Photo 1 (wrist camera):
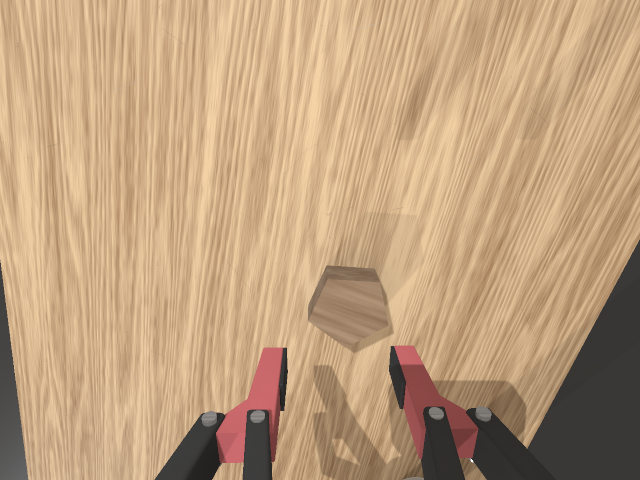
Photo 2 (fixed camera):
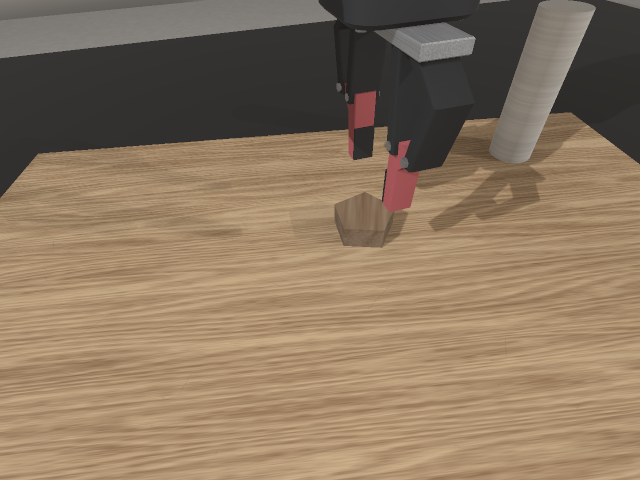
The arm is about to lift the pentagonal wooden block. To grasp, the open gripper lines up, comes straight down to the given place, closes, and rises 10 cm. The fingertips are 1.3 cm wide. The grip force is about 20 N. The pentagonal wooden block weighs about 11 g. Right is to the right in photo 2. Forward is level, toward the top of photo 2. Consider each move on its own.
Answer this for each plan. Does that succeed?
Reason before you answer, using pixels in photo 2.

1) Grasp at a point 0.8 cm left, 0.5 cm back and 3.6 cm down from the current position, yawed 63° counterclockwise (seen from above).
Open fingertips: (328, 224) and (394, 231)
Their height above the table: 1.2 cm
Way in: clear.
The fingers overlap it by 0.4 cm from their tips.
Width at the pads: 3.2 cm
Once gripped, the pads press on it about 20° from head-on.
Weight: about 11 g
Center of mass: (363, 220), 1.3 cm horizontally from the middle of where it's gripped
The pads can hold that.
Answer: Yes.

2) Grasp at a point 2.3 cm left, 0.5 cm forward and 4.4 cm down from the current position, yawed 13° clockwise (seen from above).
Open fingertips: (333, 206) and (340, 248)
Their height above the table: 0.4 cm
Way in: clear.
The fingers overlap it by 1.1 cm from their tips.
Width at the pads: 2.8 cm
Once gripped, the pads press on it about 20° from head-on.
Weight: about 11 g
Center of mass: (363, 220), 1.6 cm horizontally from the middle of where it's gripped
The pads can hold that.
Answer: Yes.
